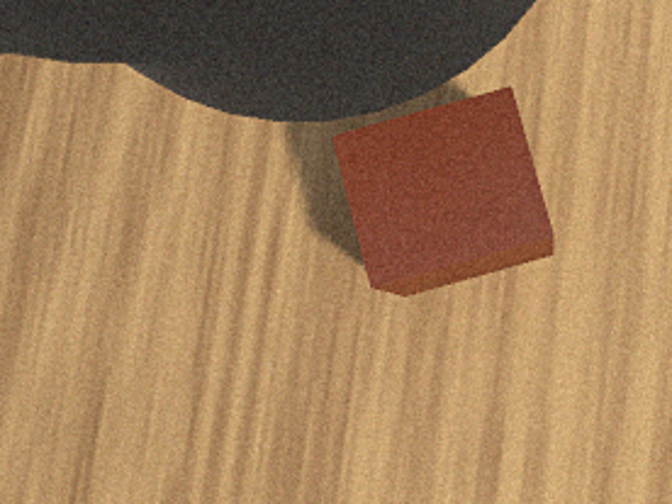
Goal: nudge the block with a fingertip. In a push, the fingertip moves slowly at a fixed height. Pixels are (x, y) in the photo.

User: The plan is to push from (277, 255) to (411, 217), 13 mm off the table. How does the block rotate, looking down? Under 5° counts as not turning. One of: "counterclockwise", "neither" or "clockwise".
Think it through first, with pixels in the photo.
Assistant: In the photo, it goes mostly right.
The center of mass is at (453, 201). Projected to the push's height, it's at (457, 206).
The push's line passes through the center of mass.
Pushing right, through the center of mass, slides it with almost no turn.
Answer: neither
